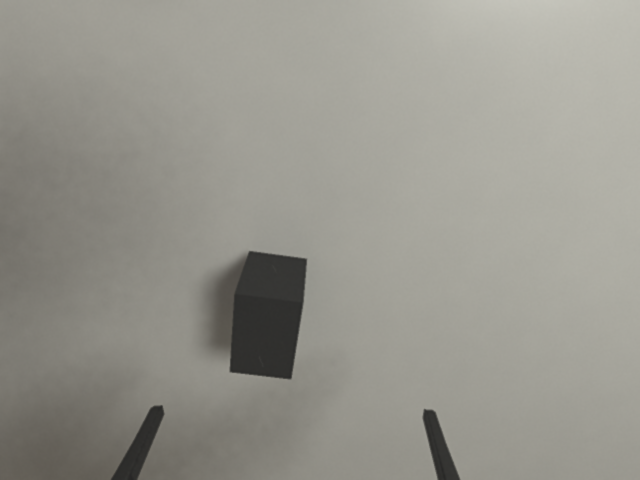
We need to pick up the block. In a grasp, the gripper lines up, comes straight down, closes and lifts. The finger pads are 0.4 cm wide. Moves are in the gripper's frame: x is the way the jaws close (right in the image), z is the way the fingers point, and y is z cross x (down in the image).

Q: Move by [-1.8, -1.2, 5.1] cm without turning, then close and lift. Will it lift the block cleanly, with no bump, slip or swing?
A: Yes

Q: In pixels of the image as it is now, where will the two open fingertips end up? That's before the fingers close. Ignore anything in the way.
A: [157, 293] and [360, 296]

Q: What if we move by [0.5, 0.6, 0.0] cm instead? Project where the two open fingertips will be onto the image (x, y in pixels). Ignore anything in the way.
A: [181, 422] and [435, 425]

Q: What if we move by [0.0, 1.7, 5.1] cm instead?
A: [207, 345] and [395, 348]

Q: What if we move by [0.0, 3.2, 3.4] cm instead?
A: [200, 397] and [397, 400]
